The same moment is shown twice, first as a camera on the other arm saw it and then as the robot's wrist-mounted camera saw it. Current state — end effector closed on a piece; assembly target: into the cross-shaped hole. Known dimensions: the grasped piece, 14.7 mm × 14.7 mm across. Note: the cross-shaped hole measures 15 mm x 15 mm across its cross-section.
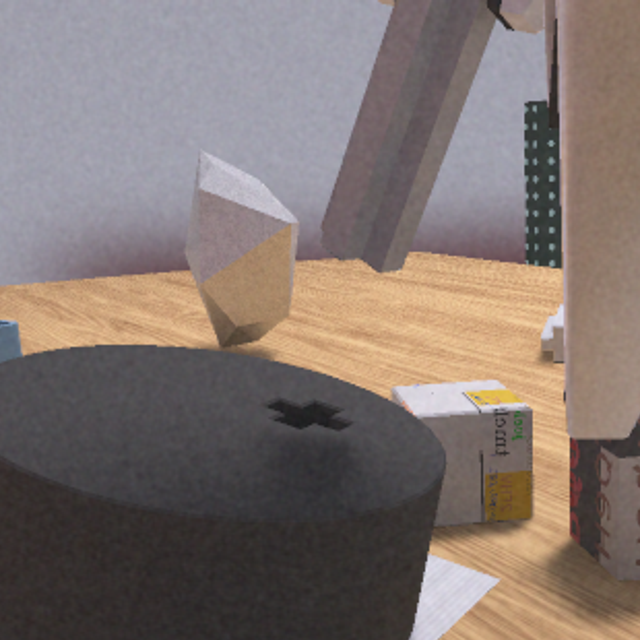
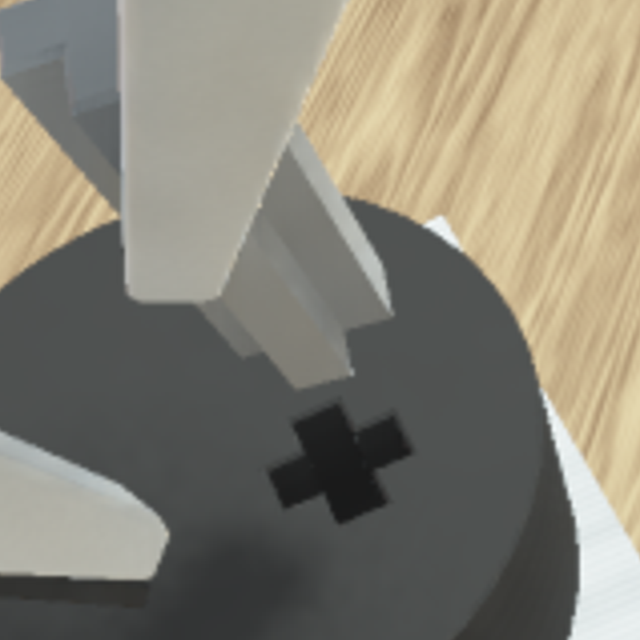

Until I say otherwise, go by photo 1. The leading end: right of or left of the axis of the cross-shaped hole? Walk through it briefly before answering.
Leading end at [359, 251], cross-shaped hole at [307, 413]
Gap along the axis ≈ 29.1 mm
Pushed straight in, it lands at [333, 415]
Its miss has a component of 26.2 px right
Scale that way ≈ 5.74 px/mm
Offset = 26.2 / 5.74 = 4.6 mm
So: Right

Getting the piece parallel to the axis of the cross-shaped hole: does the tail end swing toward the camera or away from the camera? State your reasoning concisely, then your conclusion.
If it were straight, the piece would be seen about 79° from end-on
It's seen about 68° from end-on
Its tail end leans 79 - 68 = 11° toward the camera, so its leading end points away from the camera
So: Away

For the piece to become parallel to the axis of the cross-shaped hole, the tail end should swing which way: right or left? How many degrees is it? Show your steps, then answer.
Leading end at [359, 251]
30 mm back along its center line: [421, 78]
If it were straight, that would be at [389, 63]
The difference has a component of 32.3 px right
At about 6.46 px/mm, that's 32.3 / 6.46 = 5.0 mm
Its tail end leans asin(5.0 / 30) = 10° that way, so its leading end points left
So: Left, 10°

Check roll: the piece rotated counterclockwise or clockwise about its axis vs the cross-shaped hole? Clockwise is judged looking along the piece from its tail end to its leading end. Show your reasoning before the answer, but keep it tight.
Across its leading end, its midline runs from [333, 231] to [387, 272]
Matched to the cross-shaped hole, that would run from [327, 233] to [392, 270]
So it's rolled about 14° clockwise
So: Clockwise

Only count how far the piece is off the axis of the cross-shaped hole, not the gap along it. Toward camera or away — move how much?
1.5 mm toward the camera.

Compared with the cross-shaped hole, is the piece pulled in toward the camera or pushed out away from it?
Pushed out

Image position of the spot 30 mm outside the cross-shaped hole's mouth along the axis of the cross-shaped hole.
[333, 243]

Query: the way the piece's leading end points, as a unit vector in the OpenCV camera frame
[-0.35, 0.78, 0.52]

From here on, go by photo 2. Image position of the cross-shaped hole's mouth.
[337, 460]

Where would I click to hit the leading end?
[312, 314]

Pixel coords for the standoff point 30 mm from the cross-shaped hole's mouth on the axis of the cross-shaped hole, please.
[266, 299]

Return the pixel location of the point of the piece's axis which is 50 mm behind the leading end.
[140, 73]

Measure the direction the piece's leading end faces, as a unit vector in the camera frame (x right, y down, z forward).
[0.43, 0.25, 0.87]

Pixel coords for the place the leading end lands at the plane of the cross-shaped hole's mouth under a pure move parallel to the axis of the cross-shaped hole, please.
[377, 471]

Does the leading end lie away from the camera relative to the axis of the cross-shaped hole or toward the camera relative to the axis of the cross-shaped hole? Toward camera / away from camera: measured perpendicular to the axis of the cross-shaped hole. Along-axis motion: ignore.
Toward

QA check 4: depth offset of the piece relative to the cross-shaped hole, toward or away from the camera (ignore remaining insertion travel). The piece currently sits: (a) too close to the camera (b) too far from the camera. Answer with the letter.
a

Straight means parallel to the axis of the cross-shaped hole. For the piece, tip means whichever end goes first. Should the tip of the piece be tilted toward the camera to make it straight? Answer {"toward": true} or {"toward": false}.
{"toward": true}

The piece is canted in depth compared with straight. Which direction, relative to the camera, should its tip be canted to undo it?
Toward the camera
